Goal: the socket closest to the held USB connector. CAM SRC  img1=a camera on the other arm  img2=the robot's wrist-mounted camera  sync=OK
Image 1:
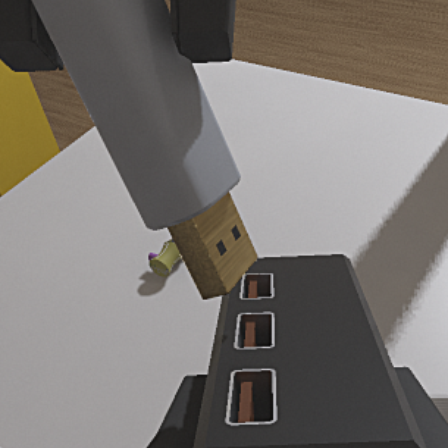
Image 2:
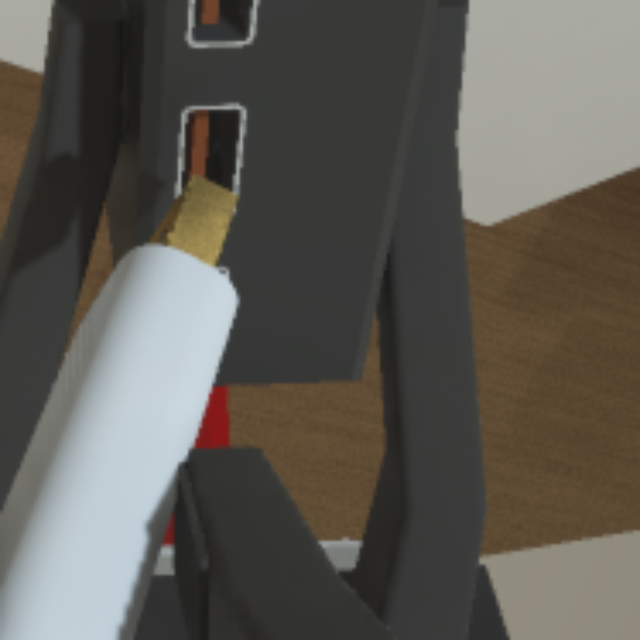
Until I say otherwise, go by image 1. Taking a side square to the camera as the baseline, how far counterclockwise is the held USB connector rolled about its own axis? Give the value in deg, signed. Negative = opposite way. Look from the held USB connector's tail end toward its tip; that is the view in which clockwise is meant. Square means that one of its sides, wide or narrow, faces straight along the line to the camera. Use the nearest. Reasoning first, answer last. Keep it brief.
Across its tip, its midline runs from [219, 281] to [244, 275]
Square to the camera, that would run from [218, 284] to [245, 272]
So it's rolled about 33° clockwise
=> -33

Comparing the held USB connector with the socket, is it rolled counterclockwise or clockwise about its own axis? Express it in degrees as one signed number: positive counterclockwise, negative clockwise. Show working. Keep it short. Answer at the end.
Across its tip, its midline runs from [219, 281] to [244, 275]
Matched to the socket, that would run from [217, 284] to [246, 272]
So it's rolled about 22° clockwise
=> -22

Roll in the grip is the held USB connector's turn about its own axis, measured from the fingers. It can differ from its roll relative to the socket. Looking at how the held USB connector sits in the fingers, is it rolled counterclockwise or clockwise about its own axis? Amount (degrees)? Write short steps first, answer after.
Across its tip, its midline runs from [219, 281] to [244, 275]
Square in the fingers, that would run from [217, 284] to [246, 272]
So it's rolled about 23° clockwise
=> Clockwise, 23°

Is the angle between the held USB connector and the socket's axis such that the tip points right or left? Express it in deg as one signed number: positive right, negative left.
20
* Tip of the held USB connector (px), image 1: [231, 278]
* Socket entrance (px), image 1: [255, 329]
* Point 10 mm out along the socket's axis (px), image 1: [251, 267]
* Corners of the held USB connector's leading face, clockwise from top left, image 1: [234, 264], [259, 257], [228, 294], [202, 301]
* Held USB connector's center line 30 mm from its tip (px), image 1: [138, 78]
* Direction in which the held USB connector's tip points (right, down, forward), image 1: [0.39, 0.86, 0.34]
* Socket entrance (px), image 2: [209, 163]
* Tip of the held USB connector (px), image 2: [188, 226]
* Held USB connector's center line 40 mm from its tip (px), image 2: [57, 581]
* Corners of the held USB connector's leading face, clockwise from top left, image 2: [194, 171], [240, 194], [182, 277], [139, 255]
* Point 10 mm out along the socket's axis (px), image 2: [224, 233]
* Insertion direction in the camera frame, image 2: [0.00, -0.68, 0.73]
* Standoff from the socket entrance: 8.5 mm
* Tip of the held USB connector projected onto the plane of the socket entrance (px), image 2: [177, 167]
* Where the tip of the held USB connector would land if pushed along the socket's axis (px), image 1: [235, 331]
